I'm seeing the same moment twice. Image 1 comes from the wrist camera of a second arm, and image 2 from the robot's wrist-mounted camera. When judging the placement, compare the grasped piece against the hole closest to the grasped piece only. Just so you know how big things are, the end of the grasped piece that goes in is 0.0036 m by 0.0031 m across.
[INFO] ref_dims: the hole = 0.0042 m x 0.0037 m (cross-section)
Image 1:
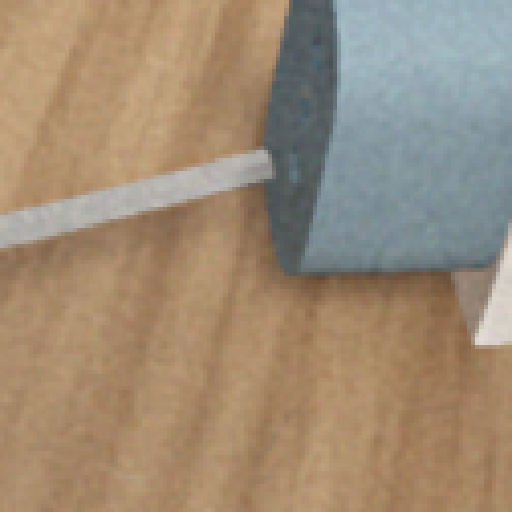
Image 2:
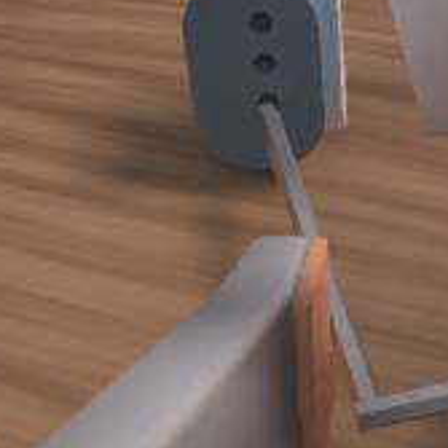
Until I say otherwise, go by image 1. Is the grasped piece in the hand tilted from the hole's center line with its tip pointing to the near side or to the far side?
far side
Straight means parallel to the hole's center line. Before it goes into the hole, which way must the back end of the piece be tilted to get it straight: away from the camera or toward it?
The back end must be tilted 11° away from the camera.
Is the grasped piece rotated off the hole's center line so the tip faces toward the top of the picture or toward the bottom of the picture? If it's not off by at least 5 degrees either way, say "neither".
up
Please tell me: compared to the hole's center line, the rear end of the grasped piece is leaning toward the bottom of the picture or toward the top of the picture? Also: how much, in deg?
13 degrees down
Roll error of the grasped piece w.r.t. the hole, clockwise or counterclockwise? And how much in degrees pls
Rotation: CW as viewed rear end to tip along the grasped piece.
Unclear from this view: somewhere between 20 degrees clockwise and 13 degrees counterclockwise. A closer look or another angle would help.
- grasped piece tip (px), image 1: (267, 164)
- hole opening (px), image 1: (294, 165)
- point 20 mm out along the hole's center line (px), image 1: (102, 167)
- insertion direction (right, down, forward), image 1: [0.98, 0.02, 0.19]
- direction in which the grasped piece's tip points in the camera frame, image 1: [0.90, -0.17, 0.40]
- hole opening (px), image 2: (268, 103)
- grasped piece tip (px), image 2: (266, 111)
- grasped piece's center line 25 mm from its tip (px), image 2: (295, 196)
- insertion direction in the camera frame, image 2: [0.00, -0.63, 0.77]
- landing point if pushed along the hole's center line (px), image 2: (268, 102)
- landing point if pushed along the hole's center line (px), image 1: (294, 164)
